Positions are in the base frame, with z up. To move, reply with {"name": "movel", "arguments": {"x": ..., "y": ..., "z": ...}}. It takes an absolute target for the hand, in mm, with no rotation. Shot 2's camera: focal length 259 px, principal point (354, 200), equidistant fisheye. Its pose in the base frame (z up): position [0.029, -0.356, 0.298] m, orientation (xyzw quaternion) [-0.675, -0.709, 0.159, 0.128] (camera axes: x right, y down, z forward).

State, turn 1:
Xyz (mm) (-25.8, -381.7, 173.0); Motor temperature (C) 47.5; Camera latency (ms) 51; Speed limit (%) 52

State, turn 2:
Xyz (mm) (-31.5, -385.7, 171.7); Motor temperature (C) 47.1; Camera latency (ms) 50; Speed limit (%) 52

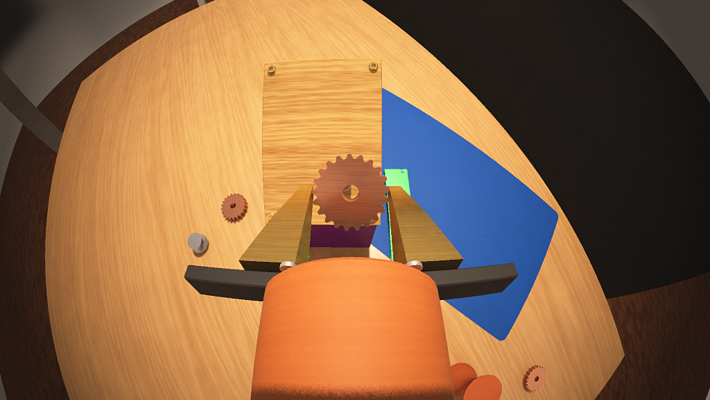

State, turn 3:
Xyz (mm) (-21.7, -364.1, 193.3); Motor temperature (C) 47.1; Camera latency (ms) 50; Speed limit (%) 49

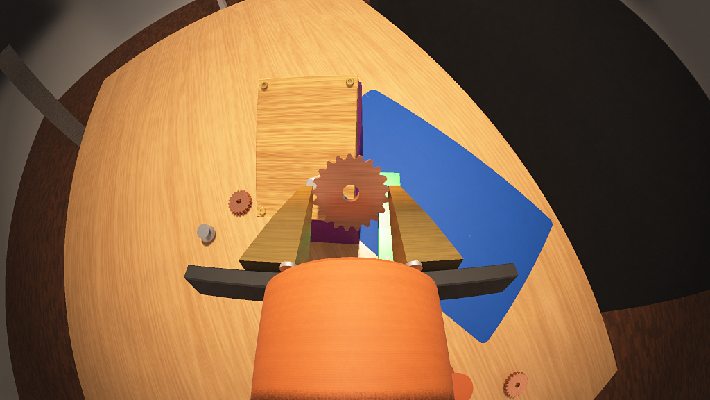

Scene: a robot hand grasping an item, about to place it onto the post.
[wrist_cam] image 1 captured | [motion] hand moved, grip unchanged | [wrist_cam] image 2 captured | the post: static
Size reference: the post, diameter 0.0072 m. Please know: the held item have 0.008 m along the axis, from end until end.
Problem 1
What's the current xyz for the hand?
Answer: (-21.7, -364.1, 193.3)
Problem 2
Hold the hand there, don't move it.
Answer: {"name": "movel", "arguments": {"x": -21.7, "y": -364.1, "z": 193.3}}
